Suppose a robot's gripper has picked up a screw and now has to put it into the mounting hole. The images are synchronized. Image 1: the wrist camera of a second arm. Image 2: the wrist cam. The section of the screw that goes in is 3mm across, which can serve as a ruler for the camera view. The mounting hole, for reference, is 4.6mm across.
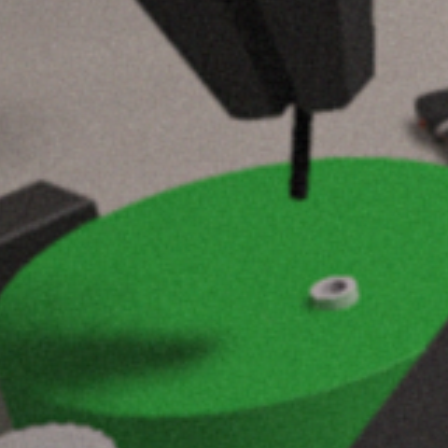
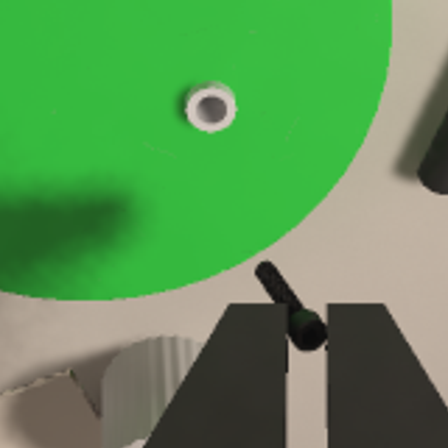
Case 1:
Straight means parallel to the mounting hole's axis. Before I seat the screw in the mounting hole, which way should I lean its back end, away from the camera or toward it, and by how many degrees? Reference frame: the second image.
Away from the camera, by 5 degrees.
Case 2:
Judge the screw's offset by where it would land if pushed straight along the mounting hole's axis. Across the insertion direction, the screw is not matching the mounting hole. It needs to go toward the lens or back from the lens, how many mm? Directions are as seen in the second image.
Toward the lens, 13.2 mm.
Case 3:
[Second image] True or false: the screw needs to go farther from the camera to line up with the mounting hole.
False
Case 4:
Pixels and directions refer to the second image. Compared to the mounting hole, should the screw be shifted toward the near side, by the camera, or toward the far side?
Toward the near side, 13.2 mm.
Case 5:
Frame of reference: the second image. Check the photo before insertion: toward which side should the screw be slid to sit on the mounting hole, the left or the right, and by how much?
The left, 3.8 mm
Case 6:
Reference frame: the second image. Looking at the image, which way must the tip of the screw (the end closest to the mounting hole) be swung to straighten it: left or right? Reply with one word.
right
